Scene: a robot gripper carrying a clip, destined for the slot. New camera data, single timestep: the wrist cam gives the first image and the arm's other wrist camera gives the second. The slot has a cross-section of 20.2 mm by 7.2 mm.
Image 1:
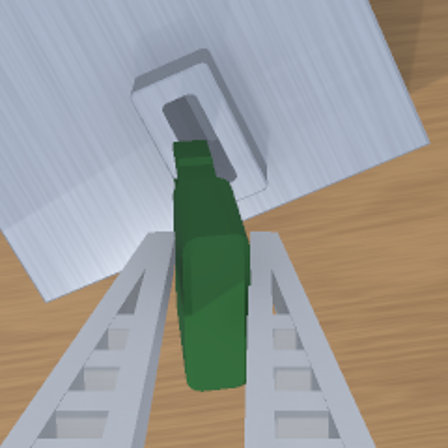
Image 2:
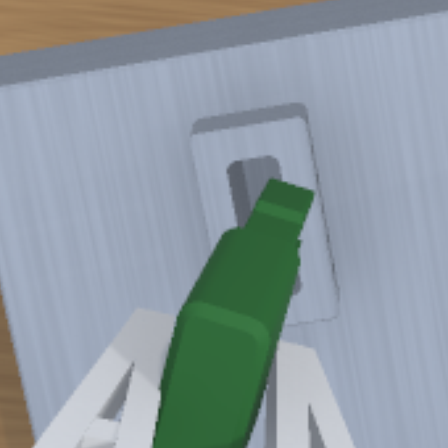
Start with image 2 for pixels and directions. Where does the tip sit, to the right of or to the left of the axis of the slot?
right

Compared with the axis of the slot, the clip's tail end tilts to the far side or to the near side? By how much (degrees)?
2.8° to the far side

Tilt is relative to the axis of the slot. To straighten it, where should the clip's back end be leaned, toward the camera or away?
It should be leaned toward the camera.

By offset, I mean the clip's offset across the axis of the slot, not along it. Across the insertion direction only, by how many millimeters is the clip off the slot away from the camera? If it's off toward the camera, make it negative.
-2 mm

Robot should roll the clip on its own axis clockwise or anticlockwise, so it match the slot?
anticlockwise
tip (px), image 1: (190, 185)
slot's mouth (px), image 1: (199, 143)
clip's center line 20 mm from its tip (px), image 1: (202, 239)
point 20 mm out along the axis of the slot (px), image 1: (195, 195)
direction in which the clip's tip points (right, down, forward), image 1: [-0.16, -0.22, 0.96]
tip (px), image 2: (275, 245)
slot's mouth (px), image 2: (264, 229)
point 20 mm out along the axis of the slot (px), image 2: (259, 287)
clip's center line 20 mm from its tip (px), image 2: (244, 316)
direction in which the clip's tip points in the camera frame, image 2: [0.16, -0.20, 0.97]
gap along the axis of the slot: 12 mm
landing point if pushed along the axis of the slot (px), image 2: (277, 213)
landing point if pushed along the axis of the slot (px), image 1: (193, 155)
